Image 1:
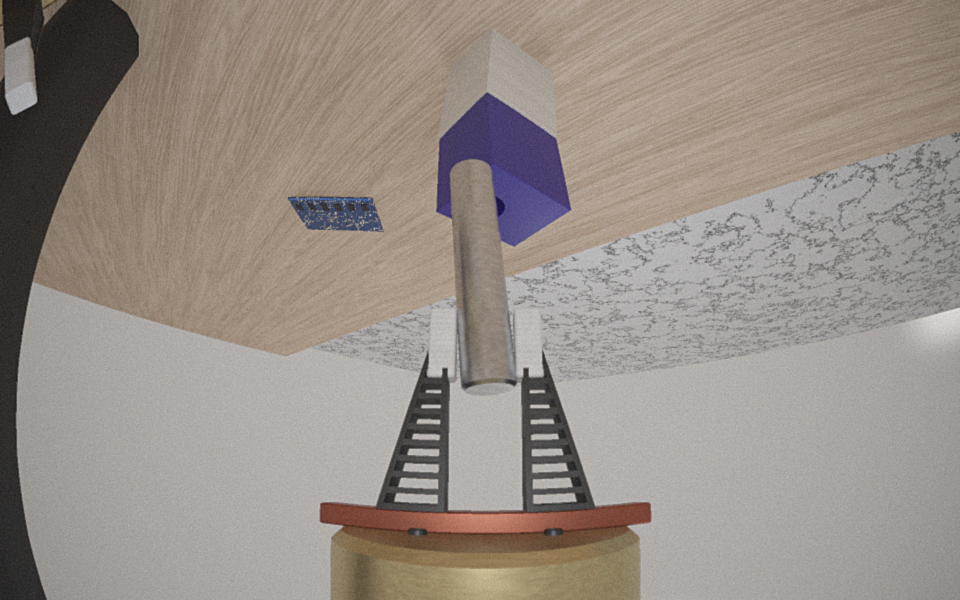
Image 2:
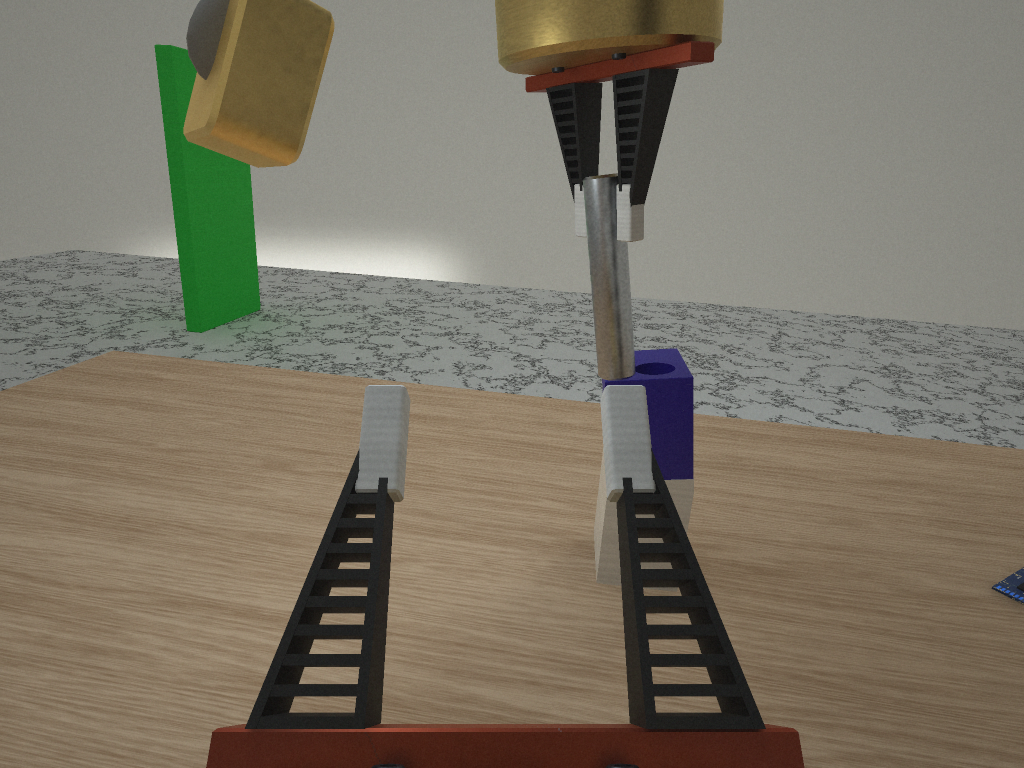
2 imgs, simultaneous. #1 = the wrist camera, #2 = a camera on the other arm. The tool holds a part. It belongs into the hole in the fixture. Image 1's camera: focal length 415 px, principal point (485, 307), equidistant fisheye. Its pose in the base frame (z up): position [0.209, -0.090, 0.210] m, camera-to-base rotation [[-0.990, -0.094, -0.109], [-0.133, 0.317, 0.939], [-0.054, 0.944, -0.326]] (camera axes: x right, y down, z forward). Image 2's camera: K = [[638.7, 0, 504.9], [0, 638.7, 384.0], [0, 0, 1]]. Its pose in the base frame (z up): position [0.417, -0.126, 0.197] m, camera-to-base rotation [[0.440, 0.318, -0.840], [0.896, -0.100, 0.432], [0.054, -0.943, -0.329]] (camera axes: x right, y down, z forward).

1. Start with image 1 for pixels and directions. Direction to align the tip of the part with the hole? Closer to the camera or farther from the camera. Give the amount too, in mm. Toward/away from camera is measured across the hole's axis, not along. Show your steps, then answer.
Image 1: tip at (471, 172), hole at (484, 208)
Image 2: tip at (617, 375), hole at (654, 368)
Let g be the gap along the axis, d the offset away from image 1's camera, and s the offset to the right in image 1
s ≈ -4.8 mm
In image 1 it looks -14.2 mm out along the axis: 0.78 g + 0.63 d + 0.01 s = -14.2
In image 2 it looks -16.0 mm across the axis (right is positive): 0.69 d - 0.73 s = -16.0
Solving: g = 4.7 mm, d = -28.3 mm
So: Farther, 28.3 mm
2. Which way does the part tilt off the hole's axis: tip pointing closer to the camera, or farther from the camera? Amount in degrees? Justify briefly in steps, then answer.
Tip at (471, 172)
50 mm back along its center line: (480, 285)
If it were straight, that would be at (474, 286)
The difference has a component of 0.6 px closer to the camera
At about 1.49 px/mm, that's 0.6 / 1.49 = 0.4 mm
Its rear end leans asin(0.4 / 50) = 0° that way
So: 0°
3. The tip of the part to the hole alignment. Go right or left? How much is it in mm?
Right, 4.8 mm
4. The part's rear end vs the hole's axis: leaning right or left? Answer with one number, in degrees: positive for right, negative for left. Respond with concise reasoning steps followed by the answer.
Tip at (471, 172)
50 mm back along its center line: (480, 285)
If it were straight, that would be at (474, 286)
The difference has a component of 6.5 px right
At about 3.15 px/mm, that's 6.5 / 3.15 = 2.1 mm
Its rear end leans asin(2.1 / 50) = 2° that way, so its tip points left
So: 2
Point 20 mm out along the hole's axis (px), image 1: (485, 245)
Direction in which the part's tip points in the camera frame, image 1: [-0.08, -0.90, 0.43]
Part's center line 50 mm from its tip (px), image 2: (608, 260)
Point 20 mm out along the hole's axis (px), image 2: (653, 326)
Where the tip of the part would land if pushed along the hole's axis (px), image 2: (617, 385)
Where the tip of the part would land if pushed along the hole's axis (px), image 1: (470, 163)
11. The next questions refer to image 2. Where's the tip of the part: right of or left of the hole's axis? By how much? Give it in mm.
Left, 16.7 mm
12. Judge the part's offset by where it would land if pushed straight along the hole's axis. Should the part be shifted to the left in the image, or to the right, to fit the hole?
It should be shifted to the right.
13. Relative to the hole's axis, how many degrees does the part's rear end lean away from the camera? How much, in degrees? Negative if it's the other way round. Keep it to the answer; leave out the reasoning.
1
